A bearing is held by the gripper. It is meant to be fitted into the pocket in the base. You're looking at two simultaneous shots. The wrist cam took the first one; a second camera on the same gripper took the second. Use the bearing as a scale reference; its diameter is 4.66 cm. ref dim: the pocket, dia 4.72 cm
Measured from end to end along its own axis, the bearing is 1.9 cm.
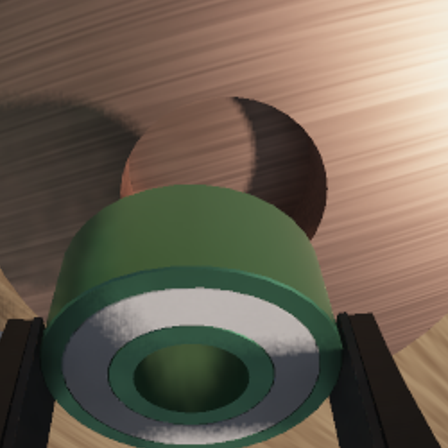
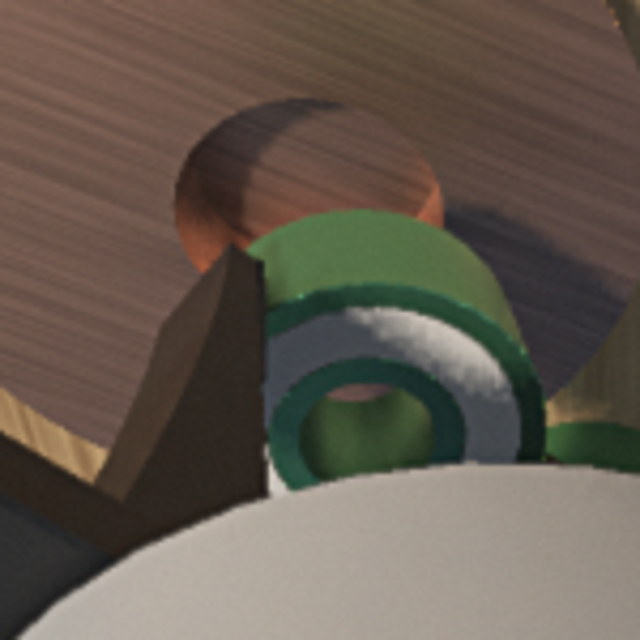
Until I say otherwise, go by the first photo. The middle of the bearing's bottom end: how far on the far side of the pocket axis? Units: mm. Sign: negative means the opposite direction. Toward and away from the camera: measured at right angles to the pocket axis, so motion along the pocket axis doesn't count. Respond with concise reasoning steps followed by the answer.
The first photo: leading end at (190, 295), pocket at (225, 198)
The second photo: leading end at (354, 351), pocket at (306, 217)
Let g be the gap along the axis, d the offset away from the first photo's camera, and s the offset to the right in the first photo
s ≈ -8.5 mm
In the first photo it looks 15.9 mm out along the axis: 0.42 g + 0.9 d + 0.08 s = 15.9
In the second photo it looks 18.4 mm out along the axis: 0.58 g - 0.73 d - 0.38 s = 18.4
Solving: g = 31.1 mm, d = 3.9 mm
Answer: +3.9
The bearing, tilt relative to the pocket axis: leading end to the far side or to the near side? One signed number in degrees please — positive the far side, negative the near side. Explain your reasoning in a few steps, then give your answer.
Leading end at (190, 295)
10 mm back along its center line: (190, 337)
If it were straight, that would be at (191, 330)
The difference has a component of 7.6 px to the far side
At about 4.74 px/mm, that's 7.6 / 4.74 = 1.6 mm
Its back end leans asin(1.6 / 10) = 9° that way, so its leading end points to the near side
Answer: -9
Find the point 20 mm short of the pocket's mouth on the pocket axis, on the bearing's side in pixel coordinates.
(232, 242)
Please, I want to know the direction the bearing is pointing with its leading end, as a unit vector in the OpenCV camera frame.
[-0.02, -0.52, 0.85]
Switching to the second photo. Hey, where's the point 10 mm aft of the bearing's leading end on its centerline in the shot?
(360, 395)
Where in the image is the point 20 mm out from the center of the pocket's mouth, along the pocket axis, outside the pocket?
(297, 291)
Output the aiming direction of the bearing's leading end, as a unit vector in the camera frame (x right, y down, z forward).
[0.01, -0.35, 0.94]
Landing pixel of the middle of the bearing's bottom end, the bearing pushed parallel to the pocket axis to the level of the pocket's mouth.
(359, 227)
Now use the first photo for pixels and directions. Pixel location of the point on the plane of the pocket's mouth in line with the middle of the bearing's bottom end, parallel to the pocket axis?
(189, 217)
